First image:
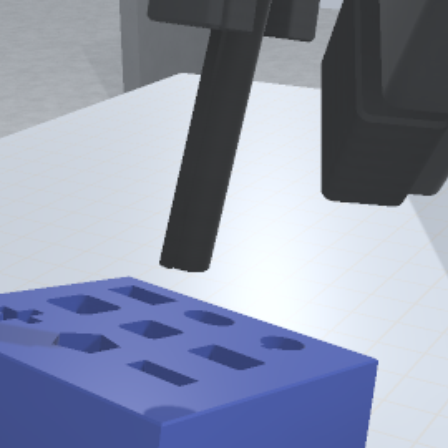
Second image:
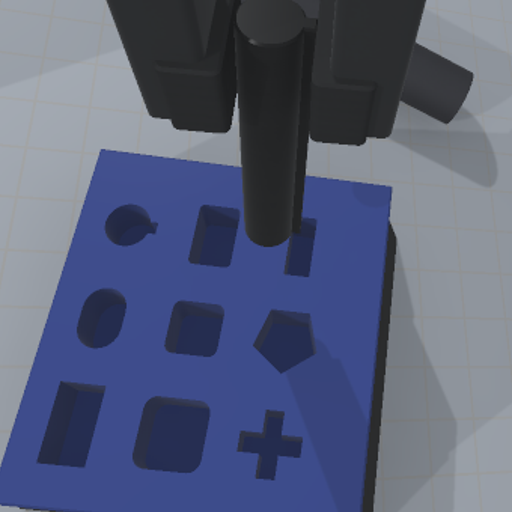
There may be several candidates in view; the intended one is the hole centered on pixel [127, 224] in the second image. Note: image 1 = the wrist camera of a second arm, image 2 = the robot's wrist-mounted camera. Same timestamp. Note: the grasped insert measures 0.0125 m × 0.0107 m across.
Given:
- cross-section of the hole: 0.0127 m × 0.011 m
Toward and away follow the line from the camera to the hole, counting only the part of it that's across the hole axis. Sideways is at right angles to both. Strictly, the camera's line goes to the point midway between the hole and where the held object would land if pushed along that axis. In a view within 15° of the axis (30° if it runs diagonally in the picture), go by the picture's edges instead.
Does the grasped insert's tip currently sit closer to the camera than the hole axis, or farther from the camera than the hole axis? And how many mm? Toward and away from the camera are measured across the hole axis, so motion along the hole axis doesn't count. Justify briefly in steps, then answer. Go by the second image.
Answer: The second image: tip at [269, 225], hole at [127, 224]
The first image: tip at [184, 263], hole at [282, 343]
Let g be the gap along the axis, d the offset away from the second image's camera, and s the offset to the right in the second image
s ≈ 30.0 mm
In the second image it looks -15.8 mm out along the axis: 0.4 g + 0.9 d - 0.18 s = -15.8
In the first image it looks 13.4 mm out along the axis: 0.96 g - 0.02 d - 0.27 s = 13.4
Solving: g = 22.0 mm, d = -21.3 mm
Final answer: 21.3 mm closer
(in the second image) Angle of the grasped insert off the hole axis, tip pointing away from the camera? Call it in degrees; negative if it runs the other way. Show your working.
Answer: If it were straight, the grasped insert would be seen about 20° from end-on
It's seen about 27° from end-on
Its rear end leans 27 - 20 = 7° farther from the camera, so its tip points closer to the camera
Final answer: -7
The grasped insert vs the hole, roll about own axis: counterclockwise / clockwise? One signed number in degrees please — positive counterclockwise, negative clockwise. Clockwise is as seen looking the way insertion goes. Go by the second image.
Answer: 3
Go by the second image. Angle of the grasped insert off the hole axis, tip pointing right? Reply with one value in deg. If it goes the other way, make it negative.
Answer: -4
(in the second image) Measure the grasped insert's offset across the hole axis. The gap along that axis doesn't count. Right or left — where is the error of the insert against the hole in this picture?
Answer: Right
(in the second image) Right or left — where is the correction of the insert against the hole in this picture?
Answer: Left
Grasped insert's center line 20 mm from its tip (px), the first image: [204, 174]
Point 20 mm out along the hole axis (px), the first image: [293, 262]
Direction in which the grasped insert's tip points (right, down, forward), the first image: [-0.22, 0.96, 0.19]
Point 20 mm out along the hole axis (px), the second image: [109, 194]
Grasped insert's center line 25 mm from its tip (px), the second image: [269, 167]
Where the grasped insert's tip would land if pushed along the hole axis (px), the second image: [271, 255]
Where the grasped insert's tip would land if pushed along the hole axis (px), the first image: [171, 363]
